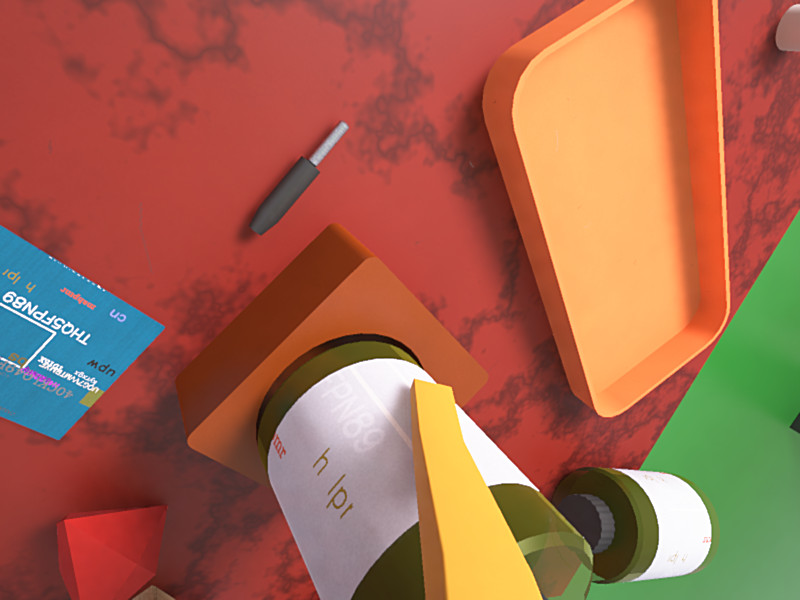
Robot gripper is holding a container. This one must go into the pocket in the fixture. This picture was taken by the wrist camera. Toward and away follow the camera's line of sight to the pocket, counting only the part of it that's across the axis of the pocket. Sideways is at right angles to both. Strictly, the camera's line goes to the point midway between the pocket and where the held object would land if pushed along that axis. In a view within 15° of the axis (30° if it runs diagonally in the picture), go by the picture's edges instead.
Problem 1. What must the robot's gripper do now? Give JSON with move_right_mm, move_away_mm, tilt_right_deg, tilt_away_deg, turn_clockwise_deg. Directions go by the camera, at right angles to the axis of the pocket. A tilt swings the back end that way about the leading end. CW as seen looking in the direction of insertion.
{"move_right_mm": 1.3, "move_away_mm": 0.9, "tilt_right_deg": -2, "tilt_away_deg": -2, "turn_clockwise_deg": 0}
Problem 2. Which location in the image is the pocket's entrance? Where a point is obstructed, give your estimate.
(346, 413)
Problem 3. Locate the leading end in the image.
(344, 416)
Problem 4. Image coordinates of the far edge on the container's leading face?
(372, 462)
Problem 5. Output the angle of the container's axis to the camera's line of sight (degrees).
45
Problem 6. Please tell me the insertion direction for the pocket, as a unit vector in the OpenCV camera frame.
[-0.44, -0.42, 0.80]
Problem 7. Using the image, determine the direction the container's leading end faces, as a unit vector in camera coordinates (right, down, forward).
[-0.47, -0.43, 0.77]
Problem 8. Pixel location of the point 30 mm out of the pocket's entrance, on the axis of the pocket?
(380, 468)
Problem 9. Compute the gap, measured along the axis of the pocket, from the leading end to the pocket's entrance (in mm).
1.6
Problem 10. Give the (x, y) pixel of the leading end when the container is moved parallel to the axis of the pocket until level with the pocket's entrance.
(342, 413)
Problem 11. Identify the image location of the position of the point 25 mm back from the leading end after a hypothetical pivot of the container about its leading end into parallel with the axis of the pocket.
(372, 462)
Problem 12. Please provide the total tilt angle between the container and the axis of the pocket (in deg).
3
